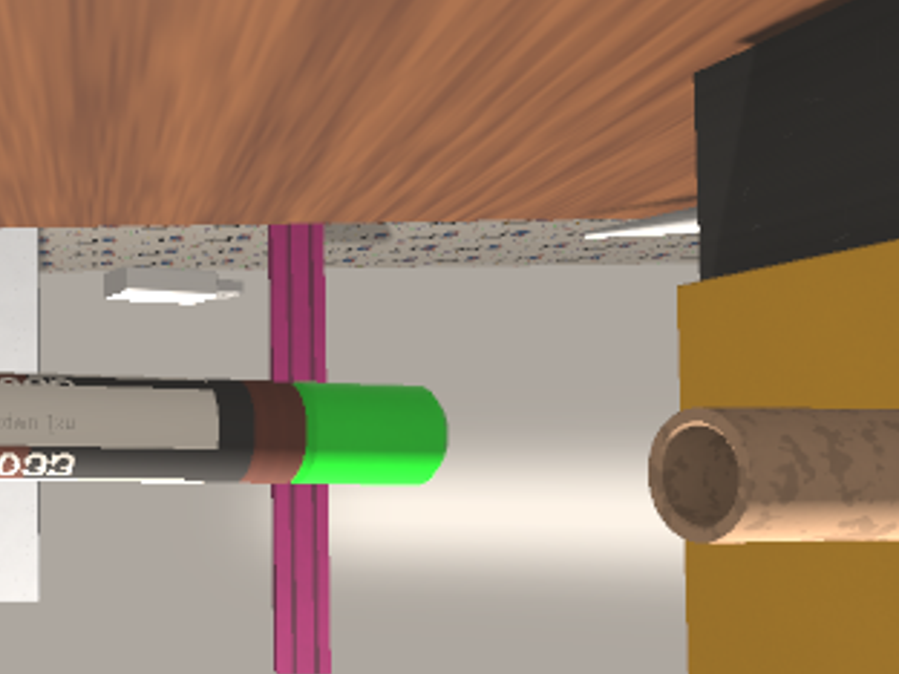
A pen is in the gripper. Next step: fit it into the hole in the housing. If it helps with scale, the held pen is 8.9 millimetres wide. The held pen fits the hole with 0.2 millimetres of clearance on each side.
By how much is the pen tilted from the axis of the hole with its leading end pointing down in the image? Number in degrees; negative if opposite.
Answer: +1
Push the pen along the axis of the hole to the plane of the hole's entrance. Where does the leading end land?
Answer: [690, 435]
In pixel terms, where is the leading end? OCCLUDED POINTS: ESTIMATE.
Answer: [426, 435]
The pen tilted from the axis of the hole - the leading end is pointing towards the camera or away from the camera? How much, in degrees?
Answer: Away, 2 deg
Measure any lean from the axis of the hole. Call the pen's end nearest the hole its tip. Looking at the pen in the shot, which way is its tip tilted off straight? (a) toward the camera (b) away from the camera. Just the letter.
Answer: b
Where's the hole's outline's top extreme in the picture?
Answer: [694, 425]
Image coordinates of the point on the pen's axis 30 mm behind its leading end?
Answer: [103, 428]
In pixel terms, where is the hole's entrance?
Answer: [696, 475]
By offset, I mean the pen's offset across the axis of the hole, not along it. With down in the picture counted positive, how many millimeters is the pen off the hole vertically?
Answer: -3.7 mm
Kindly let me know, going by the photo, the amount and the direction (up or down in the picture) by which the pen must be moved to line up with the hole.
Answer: Down, 3.7 mm
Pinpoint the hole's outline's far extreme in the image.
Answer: [659, 474]
